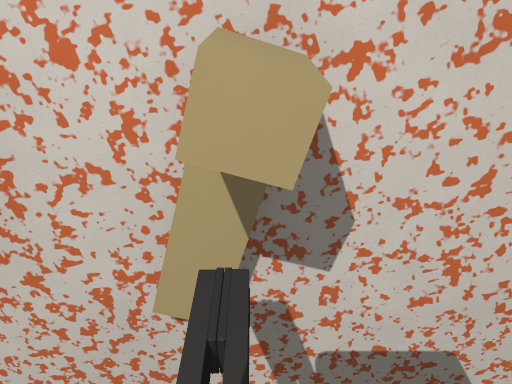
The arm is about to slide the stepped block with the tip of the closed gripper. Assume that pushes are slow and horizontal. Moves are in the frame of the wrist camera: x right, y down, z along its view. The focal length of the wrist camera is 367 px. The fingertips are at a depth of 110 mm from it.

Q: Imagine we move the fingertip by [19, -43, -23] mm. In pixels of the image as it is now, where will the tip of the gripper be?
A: [299, 124]

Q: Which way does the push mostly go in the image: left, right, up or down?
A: up

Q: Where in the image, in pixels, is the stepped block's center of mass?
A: [229, 168]

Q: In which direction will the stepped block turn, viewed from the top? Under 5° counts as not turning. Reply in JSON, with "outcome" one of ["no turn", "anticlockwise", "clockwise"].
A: {"outcome": "anticlockwise"}

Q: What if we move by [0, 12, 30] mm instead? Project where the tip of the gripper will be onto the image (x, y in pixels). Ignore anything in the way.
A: [232, 295]

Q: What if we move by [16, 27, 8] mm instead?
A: [276, 361]
